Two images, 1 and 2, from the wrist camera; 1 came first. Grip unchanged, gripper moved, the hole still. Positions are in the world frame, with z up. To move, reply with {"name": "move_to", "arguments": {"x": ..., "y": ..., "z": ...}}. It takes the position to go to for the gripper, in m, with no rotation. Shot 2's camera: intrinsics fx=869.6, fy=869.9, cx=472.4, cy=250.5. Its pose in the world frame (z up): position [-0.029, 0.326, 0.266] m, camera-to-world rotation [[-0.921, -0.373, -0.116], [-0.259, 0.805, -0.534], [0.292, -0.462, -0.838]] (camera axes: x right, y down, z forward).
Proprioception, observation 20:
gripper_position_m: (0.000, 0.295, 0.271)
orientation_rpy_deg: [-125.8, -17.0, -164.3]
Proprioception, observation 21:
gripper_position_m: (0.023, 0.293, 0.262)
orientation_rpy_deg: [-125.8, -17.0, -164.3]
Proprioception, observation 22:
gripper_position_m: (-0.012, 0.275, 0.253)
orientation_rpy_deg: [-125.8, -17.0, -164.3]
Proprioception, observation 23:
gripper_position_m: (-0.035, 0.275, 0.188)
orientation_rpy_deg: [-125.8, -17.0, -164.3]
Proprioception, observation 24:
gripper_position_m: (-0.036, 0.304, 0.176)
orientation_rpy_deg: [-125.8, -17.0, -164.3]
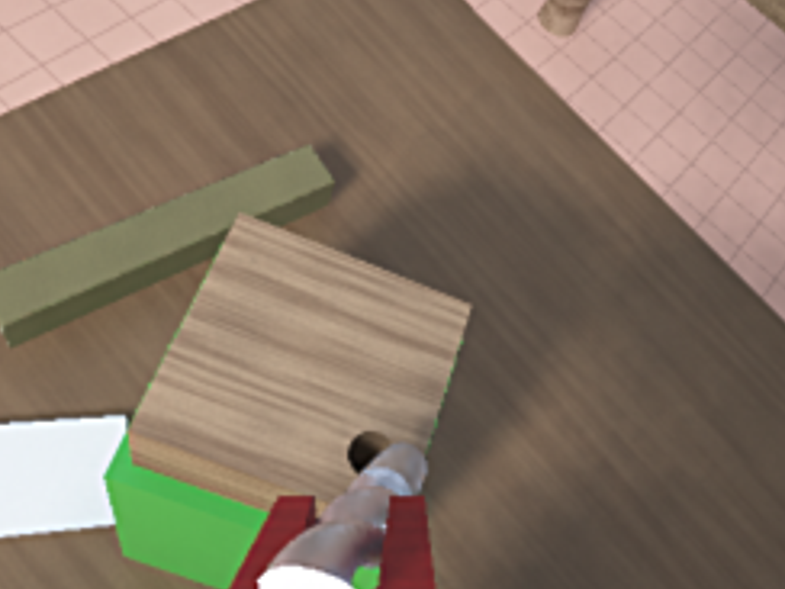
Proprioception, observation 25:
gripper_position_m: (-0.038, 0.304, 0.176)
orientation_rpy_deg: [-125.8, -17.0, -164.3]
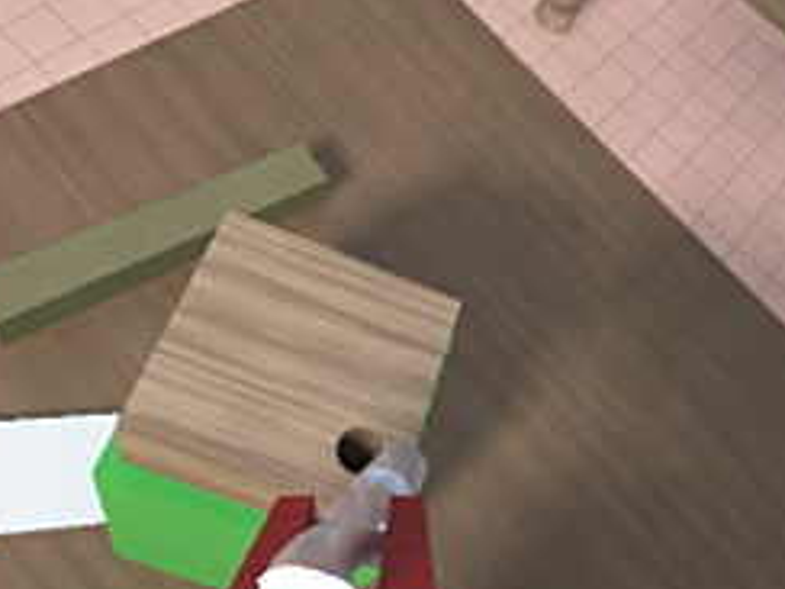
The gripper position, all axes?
(-0.038, 0.304, 0.176)
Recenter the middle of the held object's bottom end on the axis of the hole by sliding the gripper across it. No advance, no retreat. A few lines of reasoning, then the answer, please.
Now at (-0.038, 0.304, 0.176)
Move by (0.007, -0.004, 0.000)
x: -0.038 + 0.007 = -0.031
y: 0.304 - 0.004 = 0.300
z: 0.176 + 0.000 = 0.176
So: {"name": "move_to", "arguments": {"x": -0.031, "y": 0.300, "z": 0.176}}
